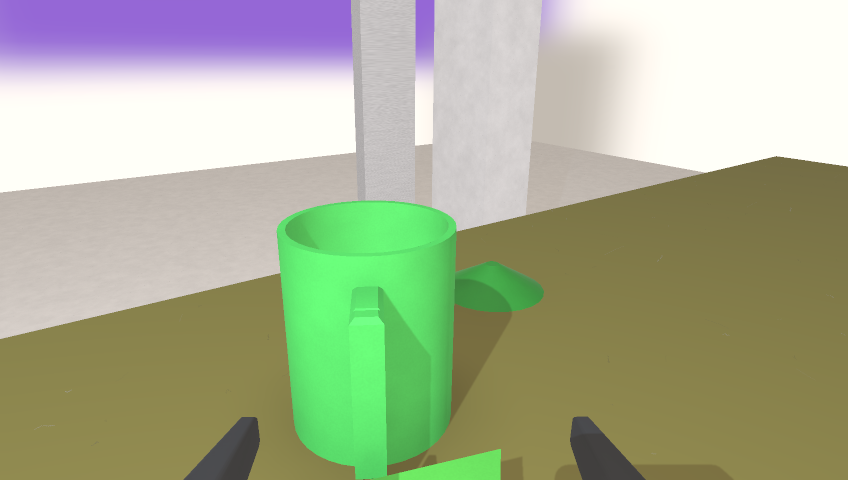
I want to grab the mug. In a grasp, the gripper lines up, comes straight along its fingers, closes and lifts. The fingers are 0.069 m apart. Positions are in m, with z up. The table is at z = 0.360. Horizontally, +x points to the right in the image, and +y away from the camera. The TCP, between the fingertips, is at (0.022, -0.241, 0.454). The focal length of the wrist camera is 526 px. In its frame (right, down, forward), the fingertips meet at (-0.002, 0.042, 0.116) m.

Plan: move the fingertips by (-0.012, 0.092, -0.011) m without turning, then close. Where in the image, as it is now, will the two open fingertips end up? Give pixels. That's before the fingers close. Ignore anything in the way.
(300, 292) and (476, 292)

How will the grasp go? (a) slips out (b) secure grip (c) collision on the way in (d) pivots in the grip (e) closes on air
b
